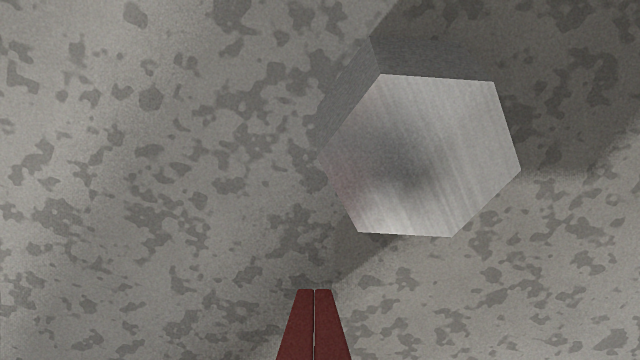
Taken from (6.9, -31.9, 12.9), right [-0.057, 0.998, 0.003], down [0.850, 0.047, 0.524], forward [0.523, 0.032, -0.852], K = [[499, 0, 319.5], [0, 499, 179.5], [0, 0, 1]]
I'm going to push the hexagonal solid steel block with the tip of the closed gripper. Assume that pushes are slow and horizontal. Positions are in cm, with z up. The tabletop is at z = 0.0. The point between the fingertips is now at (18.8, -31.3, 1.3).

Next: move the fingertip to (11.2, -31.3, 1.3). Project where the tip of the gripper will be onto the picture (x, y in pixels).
(332, 79)

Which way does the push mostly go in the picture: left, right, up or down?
up

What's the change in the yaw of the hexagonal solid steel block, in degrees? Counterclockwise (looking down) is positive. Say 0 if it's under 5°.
-26
